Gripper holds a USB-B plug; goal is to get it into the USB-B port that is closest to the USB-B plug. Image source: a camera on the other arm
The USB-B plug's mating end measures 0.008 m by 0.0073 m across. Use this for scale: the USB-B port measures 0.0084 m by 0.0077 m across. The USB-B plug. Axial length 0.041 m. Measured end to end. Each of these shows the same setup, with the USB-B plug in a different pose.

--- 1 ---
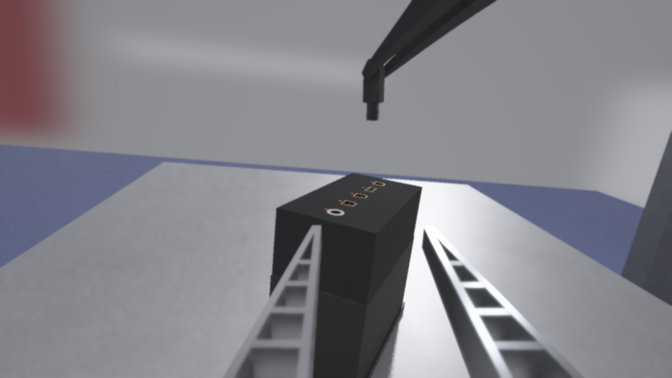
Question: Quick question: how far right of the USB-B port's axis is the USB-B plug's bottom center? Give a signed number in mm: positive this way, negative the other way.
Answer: +2
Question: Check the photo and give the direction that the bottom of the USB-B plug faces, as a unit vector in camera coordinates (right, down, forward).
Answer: [0.00, 0.96, 0.27]

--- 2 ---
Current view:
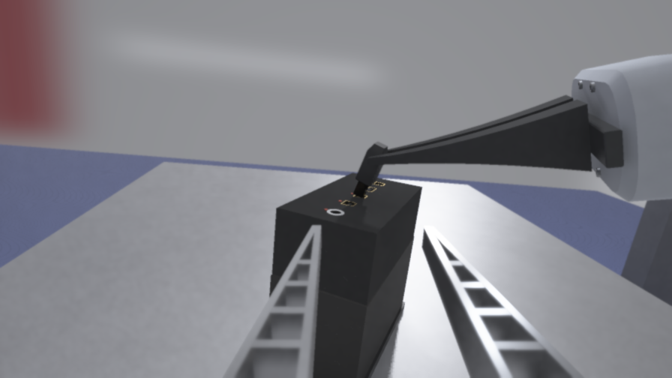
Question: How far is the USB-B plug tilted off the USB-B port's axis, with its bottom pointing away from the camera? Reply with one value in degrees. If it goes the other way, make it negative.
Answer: +9
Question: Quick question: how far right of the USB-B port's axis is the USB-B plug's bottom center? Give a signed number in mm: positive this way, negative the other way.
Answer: -1
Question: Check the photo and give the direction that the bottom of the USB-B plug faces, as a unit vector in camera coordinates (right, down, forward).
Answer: [-0.34, 0.84, 0.42]

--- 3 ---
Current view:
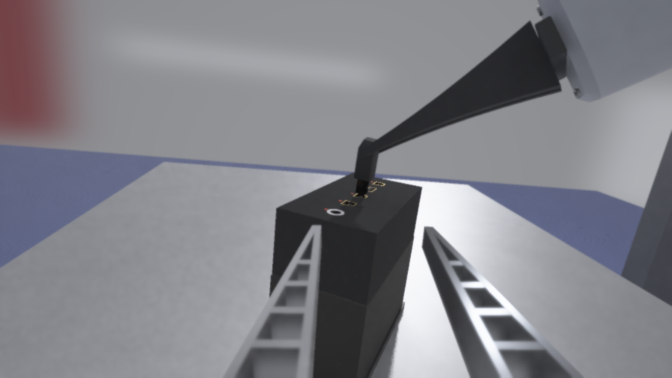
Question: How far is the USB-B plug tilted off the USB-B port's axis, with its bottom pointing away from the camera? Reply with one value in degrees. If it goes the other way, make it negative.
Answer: +8
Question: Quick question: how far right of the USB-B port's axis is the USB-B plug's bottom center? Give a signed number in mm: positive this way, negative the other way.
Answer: 0
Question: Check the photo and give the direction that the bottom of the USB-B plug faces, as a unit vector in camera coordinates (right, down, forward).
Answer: [-0.12, 0.91, 0.40]

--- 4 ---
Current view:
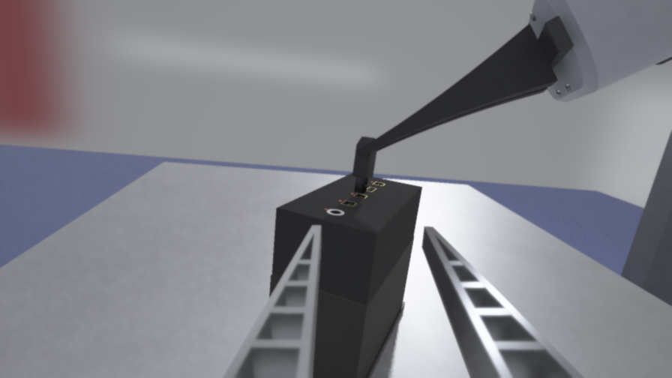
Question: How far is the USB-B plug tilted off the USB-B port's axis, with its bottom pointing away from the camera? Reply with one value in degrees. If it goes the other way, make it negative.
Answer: -3
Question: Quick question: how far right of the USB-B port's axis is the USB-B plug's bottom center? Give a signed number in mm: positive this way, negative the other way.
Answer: -1
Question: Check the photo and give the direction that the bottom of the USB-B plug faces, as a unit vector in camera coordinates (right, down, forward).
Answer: [-0.13, 0.97, 0.21]
